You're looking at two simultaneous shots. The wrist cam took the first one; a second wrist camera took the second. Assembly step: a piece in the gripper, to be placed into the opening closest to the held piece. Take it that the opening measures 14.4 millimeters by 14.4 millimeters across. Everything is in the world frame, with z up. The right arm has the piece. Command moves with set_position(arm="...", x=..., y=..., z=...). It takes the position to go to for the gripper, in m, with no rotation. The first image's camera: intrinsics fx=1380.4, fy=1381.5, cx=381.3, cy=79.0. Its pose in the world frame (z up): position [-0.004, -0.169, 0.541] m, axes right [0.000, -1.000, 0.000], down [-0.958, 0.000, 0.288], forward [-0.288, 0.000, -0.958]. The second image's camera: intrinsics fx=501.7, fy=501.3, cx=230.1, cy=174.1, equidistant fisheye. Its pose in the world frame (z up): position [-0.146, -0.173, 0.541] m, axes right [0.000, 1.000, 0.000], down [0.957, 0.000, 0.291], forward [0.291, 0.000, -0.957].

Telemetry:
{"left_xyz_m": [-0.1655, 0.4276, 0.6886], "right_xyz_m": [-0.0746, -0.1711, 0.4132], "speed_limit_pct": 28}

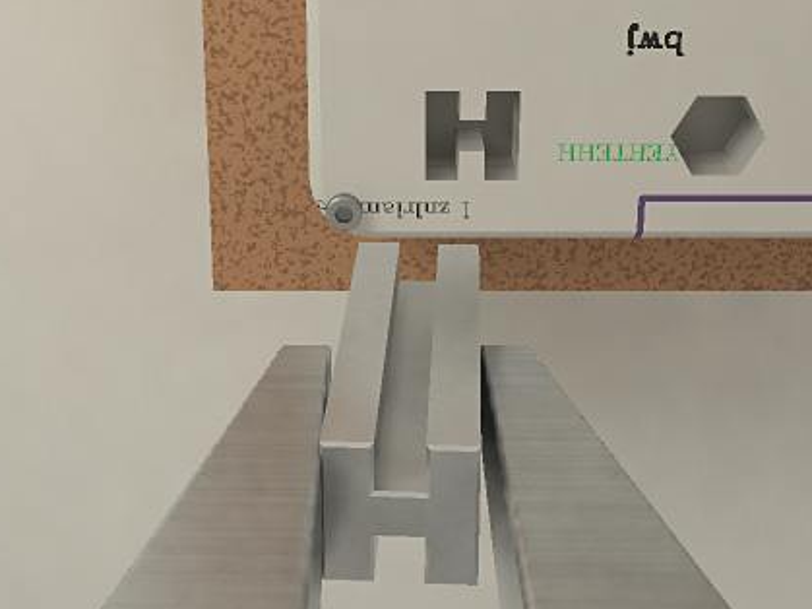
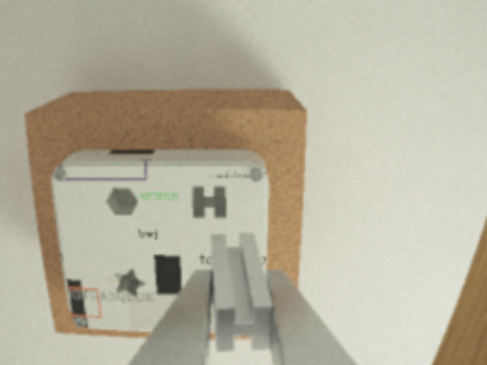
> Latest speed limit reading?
28%

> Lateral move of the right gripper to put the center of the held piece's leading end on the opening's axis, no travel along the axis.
set_position(arm="right", x=-0.0729, y=-0.1807, z=0.4132)
